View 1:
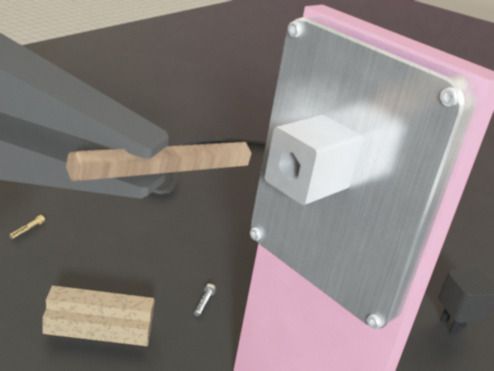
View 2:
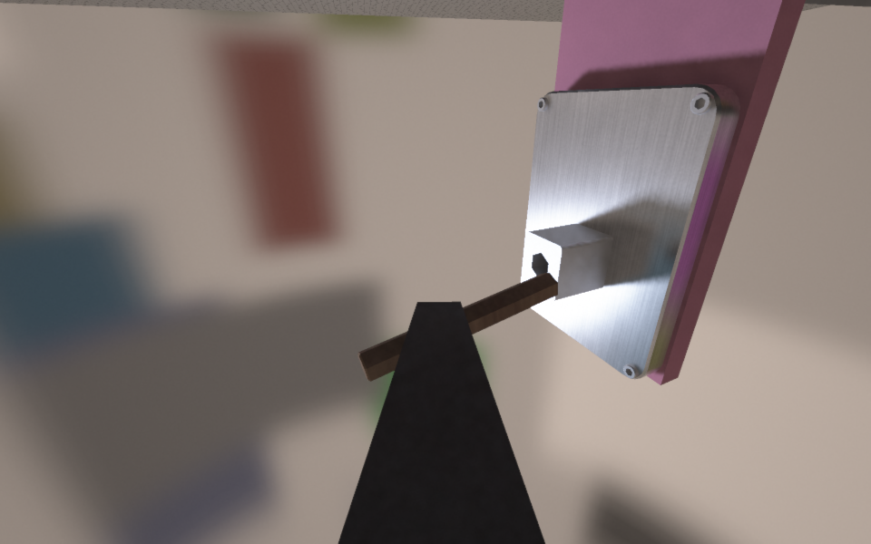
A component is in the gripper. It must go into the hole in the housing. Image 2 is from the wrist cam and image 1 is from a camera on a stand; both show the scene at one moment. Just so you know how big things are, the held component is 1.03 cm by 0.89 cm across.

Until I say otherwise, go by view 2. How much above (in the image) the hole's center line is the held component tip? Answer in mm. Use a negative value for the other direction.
-7.9
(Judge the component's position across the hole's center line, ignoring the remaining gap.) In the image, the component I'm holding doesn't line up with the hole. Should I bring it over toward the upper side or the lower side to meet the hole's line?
upper
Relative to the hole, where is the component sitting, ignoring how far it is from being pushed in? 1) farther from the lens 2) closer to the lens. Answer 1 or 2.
2
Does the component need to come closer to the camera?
No.
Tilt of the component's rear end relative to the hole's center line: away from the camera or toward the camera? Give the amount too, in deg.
away, 4°
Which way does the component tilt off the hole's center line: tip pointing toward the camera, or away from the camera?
toward
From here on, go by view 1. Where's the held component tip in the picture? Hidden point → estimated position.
(243,154)
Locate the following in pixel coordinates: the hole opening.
(289,166)
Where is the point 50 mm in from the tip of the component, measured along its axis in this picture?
(136,162)
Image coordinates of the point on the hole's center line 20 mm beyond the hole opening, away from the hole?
(251,178)
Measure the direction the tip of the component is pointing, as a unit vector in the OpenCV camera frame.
[0.71, -0.09, 0.69]
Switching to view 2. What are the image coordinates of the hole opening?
(539,265)
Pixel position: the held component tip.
(550,283)
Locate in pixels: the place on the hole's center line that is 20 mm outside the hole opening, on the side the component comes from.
(499,274)
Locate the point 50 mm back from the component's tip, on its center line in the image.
(431,336)
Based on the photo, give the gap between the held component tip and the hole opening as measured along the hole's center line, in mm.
8.8 mm
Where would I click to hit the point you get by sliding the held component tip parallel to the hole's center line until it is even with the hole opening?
(568,279)
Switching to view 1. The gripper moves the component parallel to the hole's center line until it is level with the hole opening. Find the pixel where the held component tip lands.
(259,149)
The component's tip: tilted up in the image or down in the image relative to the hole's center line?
down
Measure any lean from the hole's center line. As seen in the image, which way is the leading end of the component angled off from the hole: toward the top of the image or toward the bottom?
bottom
